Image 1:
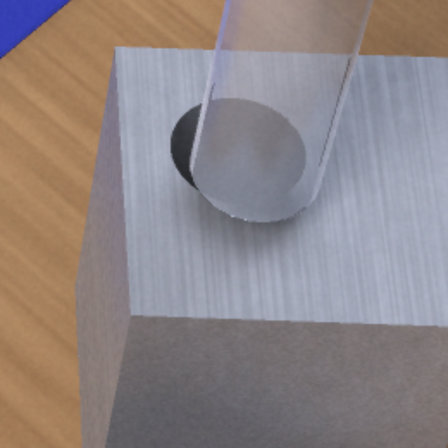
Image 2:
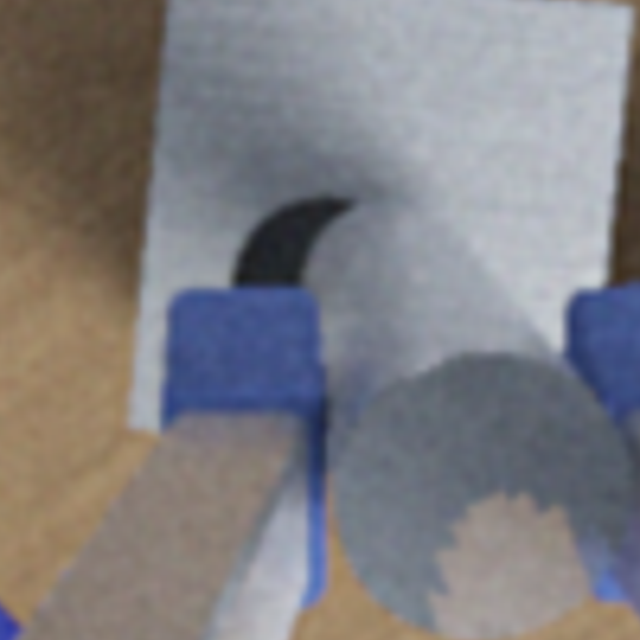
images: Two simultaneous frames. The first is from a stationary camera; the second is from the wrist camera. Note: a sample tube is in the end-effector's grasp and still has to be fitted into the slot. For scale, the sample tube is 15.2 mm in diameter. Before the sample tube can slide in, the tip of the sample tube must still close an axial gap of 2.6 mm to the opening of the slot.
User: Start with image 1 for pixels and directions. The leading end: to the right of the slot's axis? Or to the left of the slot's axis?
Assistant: right
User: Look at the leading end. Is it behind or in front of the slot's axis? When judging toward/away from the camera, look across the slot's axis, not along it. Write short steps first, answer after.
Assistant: Leading end at (254, 175), slot at (238, 150)
Gap along the axis ≈ 2.6 mm
Pushed straight in, it lands at (250, 188)
Its miss has a component of 34.4 px toward the viewer
Scale that way ≈ 6.58 px/mm
Offset = 34.4 / 6.58 = 5.2 mm
Answer: in front
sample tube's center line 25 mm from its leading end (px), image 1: (290, 34)
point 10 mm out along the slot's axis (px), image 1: (250, 97)
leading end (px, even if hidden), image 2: (392, 286)
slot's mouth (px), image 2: (323, 288)
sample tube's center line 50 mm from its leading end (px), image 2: (438, 393)
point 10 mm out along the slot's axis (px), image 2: (328, 306)
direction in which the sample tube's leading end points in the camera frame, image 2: [0.00, 0.02, 1.00]
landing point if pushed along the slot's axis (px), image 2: (389, 282)
